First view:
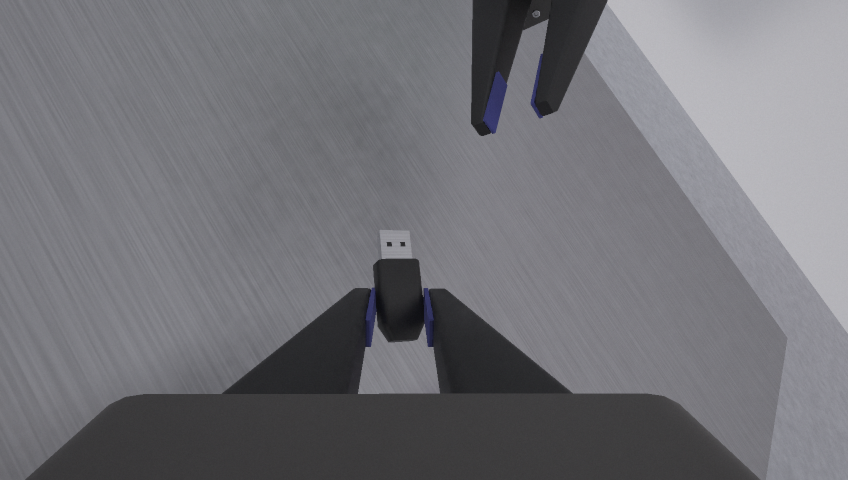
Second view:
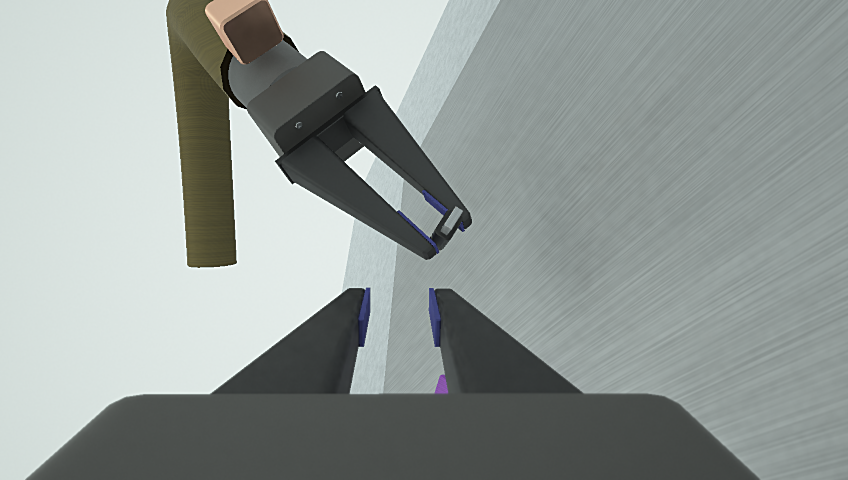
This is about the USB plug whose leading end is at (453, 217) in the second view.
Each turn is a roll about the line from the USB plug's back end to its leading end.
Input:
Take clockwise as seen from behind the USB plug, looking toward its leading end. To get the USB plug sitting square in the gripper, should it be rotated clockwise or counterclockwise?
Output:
counterclockwise
